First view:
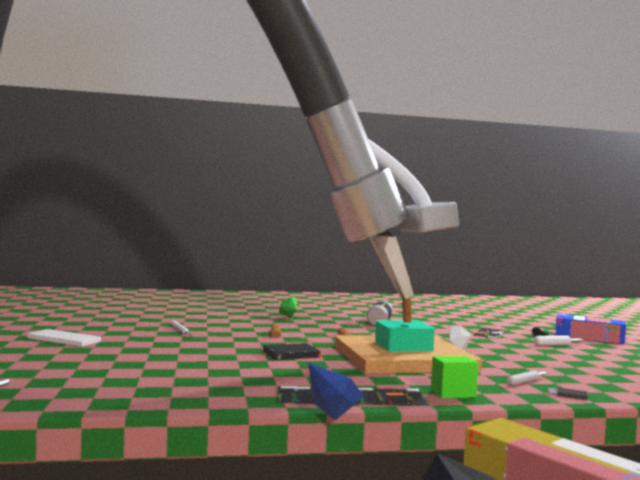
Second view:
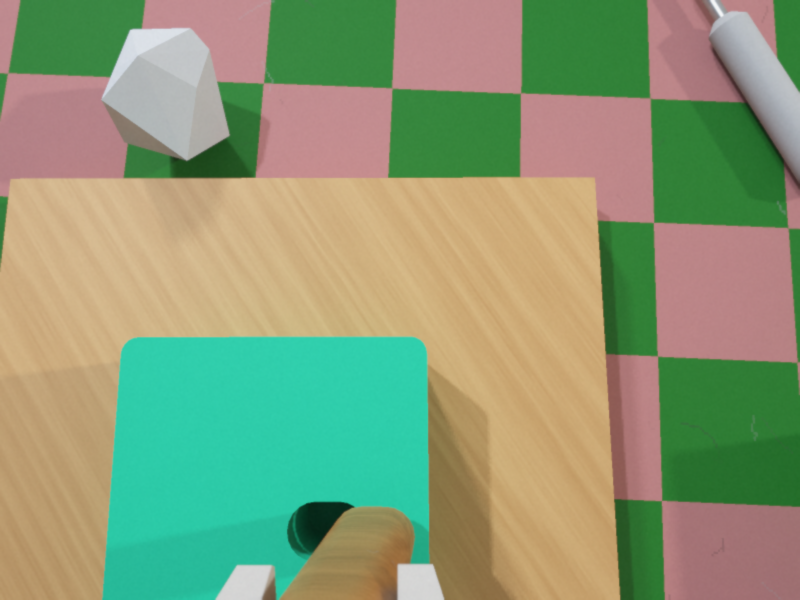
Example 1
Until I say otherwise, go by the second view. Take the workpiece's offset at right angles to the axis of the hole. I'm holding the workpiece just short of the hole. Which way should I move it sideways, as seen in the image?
Left.

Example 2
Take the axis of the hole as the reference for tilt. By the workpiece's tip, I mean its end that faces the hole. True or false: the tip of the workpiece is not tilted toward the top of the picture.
False

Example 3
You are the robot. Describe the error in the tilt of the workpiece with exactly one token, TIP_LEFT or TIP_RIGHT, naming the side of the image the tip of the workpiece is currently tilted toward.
TIP_RIGHT

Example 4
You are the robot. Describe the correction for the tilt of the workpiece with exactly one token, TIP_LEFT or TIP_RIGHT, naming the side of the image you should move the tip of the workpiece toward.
TIP_LEFT
